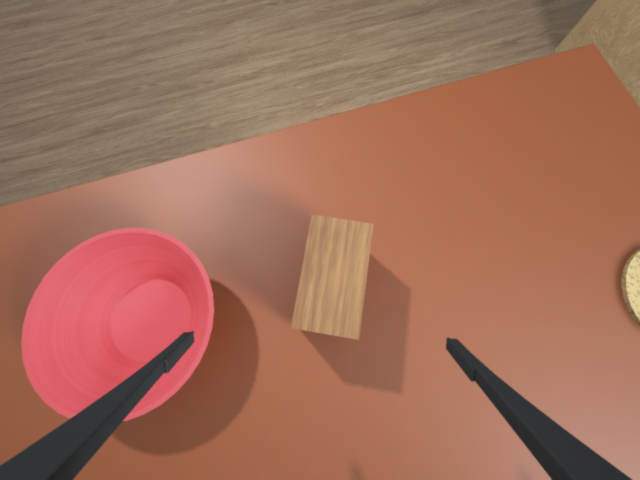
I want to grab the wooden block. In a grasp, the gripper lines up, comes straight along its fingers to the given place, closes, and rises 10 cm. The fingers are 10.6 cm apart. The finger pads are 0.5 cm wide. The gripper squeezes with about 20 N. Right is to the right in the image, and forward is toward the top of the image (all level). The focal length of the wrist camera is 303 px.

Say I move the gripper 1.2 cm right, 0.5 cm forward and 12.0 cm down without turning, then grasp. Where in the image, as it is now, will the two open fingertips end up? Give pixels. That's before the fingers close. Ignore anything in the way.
(269, 324) and (400, 328)

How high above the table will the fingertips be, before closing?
1.0 cm

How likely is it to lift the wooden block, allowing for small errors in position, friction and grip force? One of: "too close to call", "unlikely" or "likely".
likely
